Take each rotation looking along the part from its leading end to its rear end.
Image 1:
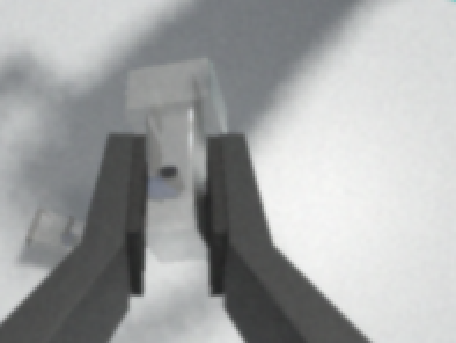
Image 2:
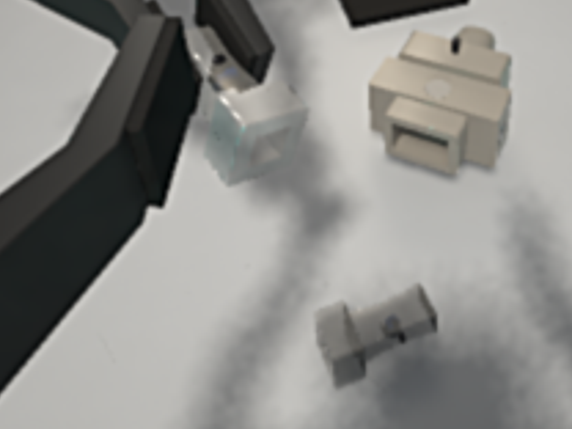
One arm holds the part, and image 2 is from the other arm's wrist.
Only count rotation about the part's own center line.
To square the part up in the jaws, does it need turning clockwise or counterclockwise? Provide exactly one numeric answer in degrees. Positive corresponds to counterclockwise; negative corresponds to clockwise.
14
